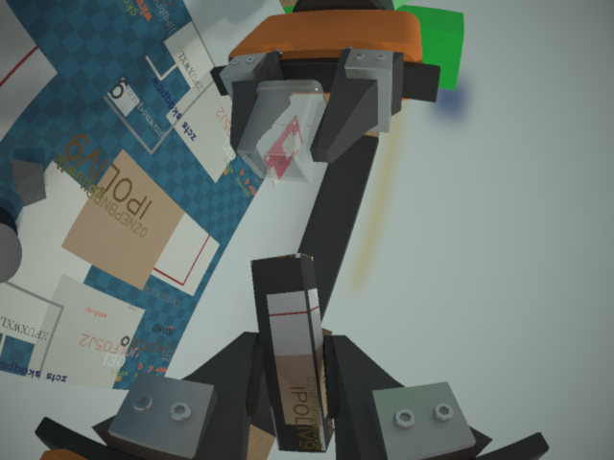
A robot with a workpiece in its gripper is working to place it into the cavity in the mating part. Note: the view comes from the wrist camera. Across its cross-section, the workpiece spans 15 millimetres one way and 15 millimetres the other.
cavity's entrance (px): (274, 167)
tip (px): (283, 258)
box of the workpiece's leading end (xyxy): [250, 252, 312, 262]
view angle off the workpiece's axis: 84°
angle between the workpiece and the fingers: 59°
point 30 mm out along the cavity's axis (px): (251, 251)
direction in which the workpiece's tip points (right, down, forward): [-0.12, -0.97, 0.20]
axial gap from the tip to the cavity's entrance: 30 mm
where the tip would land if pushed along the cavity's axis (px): (305, 170)
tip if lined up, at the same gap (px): (251, 251)
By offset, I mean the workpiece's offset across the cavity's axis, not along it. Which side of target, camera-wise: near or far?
Near.
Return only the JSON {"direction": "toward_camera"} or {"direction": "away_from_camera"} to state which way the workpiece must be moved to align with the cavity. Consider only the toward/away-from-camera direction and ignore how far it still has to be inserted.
{"direction": "away_from_camera"}
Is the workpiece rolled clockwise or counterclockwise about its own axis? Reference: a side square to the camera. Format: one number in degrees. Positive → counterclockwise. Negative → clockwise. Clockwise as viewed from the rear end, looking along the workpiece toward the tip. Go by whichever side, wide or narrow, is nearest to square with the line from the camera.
19
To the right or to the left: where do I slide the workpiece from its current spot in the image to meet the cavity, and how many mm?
To the left, 10 mm
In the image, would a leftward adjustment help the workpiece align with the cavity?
Yes
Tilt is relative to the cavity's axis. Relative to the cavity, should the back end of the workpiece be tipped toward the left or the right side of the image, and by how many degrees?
Toward the left side, 20 degrees
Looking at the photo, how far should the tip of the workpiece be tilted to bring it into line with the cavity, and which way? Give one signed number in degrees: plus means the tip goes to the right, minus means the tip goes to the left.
20°
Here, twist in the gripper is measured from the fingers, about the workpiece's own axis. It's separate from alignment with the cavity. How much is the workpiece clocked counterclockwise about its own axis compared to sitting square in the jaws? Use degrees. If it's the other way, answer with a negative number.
17
